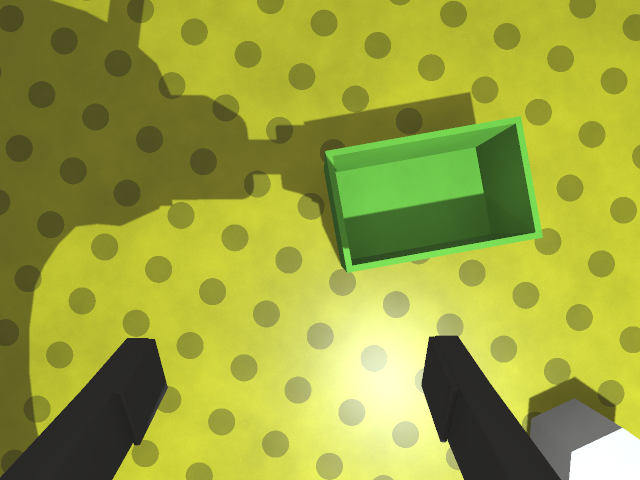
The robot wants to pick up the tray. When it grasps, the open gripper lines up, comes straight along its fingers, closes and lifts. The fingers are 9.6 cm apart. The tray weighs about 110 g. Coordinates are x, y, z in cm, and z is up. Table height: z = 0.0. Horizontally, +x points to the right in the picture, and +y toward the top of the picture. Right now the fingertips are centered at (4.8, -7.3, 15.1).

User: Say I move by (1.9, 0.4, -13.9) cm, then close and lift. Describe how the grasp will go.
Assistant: The fingers miss it, and close on air.

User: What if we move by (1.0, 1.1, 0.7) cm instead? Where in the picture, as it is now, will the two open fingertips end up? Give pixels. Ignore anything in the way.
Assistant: (180, 338) and (459, 336)

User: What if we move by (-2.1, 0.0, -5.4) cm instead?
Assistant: (168, 326) and (352, 325)
